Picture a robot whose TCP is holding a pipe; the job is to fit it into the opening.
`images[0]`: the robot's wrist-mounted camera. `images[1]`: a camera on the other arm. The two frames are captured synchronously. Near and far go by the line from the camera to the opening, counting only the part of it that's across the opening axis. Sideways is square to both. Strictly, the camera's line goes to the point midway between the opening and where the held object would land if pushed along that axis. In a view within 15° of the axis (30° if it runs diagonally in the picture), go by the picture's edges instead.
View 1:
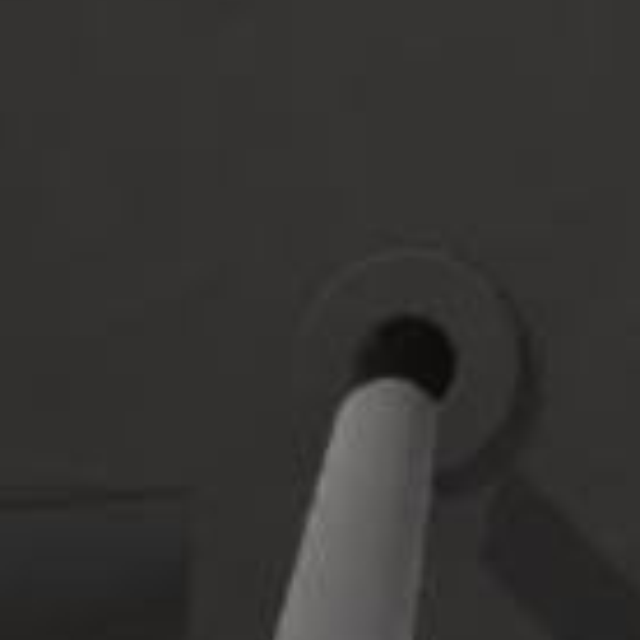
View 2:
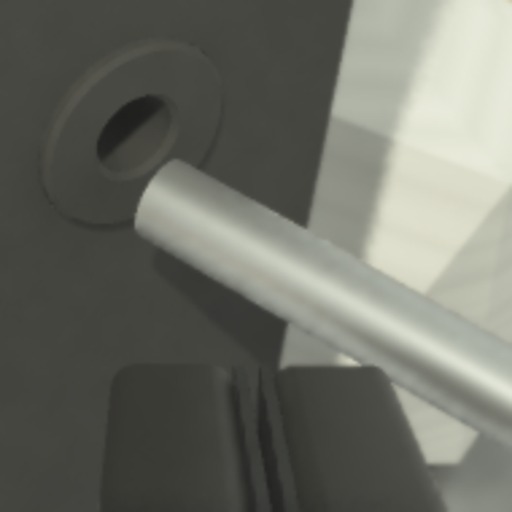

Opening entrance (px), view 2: [137, 137]
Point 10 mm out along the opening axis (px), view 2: [217, 216]
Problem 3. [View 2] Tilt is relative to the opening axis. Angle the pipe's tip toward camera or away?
away
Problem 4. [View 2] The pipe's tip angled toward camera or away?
toward
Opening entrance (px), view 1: [406, 367]
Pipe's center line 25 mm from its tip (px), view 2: [467, 372]
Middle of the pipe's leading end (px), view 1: [386, 426]
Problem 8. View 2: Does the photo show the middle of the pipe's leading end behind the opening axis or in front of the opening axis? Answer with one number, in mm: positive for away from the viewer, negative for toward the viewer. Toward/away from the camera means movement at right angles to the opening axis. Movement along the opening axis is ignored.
2
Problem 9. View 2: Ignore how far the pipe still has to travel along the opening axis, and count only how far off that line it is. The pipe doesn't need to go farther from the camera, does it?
No, it doesn't.
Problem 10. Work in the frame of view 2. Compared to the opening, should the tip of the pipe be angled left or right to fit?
Right.
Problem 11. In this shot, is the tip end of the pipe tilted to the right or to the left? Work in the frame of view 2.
It's tilted to the left.
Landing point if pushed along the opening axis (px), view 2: [133, 171]
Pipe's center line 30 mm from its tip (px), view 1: [355, 585]
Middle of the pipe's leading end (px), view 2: [160, 198]
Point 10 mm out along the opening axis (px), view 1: [336, 408]
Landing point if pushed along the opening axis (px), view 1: [409, 411]
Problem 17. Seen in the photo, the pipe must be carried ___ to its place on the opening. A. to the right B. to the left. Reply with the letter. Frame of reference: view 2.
A
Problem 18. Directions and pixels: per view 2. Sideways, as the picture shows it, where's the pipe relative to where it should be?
Too far left
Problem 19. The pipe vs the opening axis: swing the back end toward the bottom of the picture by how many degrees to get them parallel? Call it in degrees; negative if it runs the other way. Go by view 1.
-11.3
